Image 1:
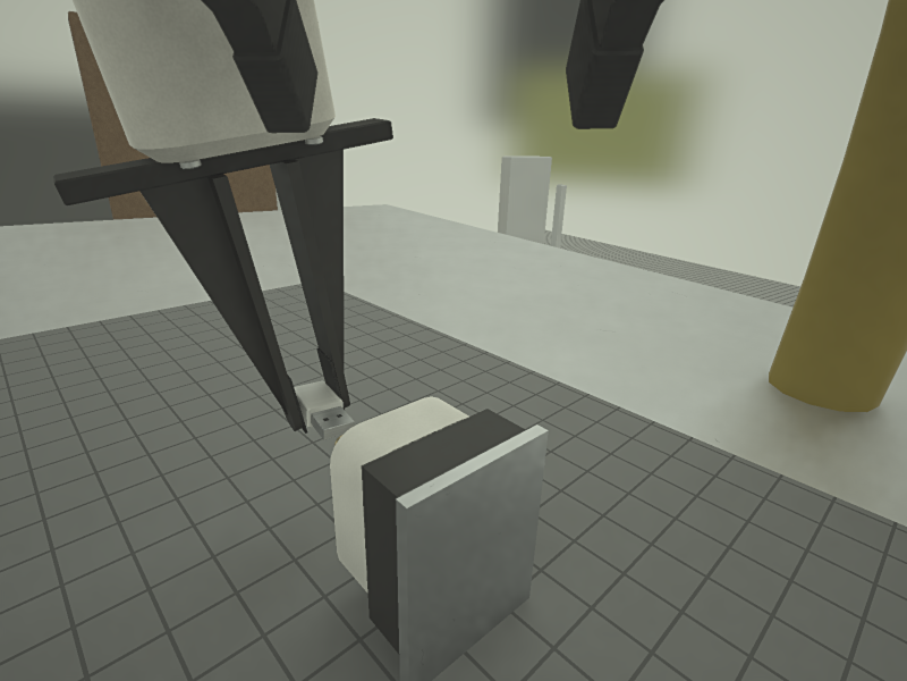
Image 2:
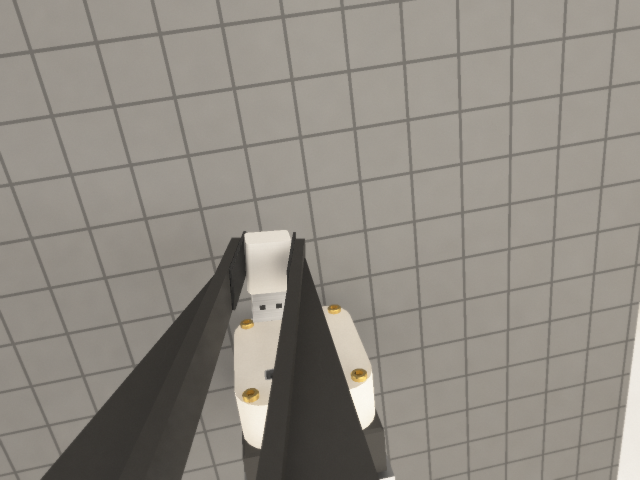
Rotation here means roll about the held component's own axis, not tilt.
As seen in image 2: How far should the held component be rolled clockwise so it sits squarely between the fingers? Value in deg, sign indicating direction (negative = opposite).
+13
